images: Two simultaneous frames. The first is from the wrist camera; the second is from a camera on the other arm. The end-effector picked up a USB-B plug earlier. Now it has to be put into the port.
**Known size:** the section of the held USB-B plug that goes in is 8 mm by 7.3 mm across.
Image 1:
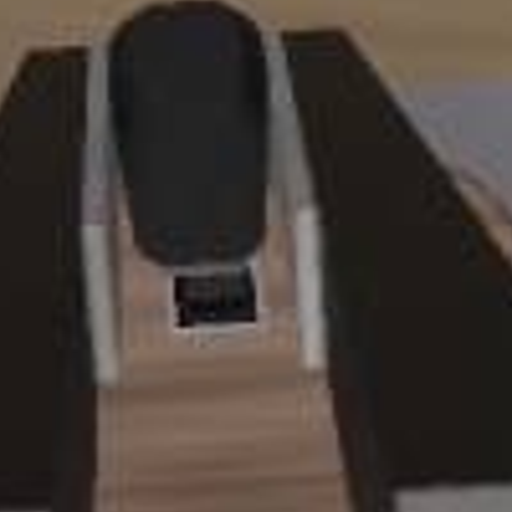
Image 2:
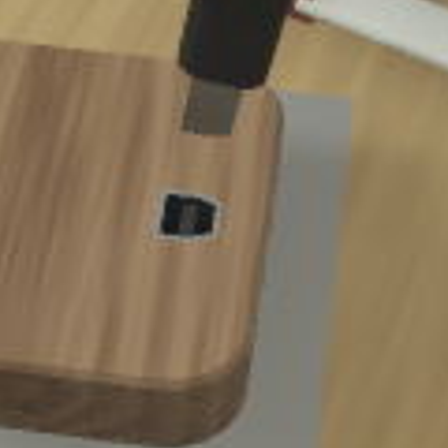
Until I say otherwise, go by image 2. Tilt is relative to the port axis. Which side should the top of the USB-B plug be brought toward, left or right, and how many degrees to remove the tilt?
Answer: Left, 8.3°

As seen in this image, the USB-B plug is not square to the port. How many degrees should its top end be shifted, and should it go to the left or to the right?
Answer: 8.3 degrees, to the left

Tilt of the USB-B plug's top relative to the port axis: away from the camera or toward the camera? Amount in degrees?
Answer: 3.7° toward

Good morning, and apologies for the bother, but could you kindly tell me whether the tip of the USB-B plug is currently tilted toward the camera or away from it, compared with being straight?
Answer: Away

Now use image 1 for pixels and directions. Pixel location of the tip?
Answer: (200, 239)

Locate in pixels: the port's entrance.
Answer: (214, 287)

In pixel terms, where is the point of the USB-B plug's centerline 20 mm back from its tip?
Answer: (194, 169)

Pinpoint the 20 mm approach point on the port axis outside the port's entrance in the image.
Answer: (202, 259)

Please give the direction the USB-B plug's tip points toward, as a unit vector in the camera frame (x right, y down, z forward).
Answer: [0.09, 0.47, 0.88]

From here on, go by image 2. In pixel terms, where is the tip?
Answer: (207, 117)

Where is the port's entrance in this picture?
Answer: (188, 216)

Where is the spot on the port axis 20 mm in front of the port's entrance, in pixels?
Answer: (194, 116)

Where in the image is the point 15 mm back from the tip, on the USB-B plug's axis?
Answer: (228, 38)

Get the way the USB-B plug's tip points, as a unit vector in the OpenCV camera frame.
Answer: [-0.15, 0.50, 0.85]

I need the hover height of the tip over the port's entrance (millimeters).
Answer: 20

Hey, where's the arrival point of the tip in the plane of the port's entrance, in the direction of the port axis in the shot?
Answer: (200, 217)

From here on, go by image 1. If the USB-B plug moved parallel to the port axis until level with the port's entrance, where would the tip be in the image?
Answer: (212, 269)

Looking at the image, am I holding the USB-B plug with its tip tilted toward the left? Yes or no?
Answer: Yes
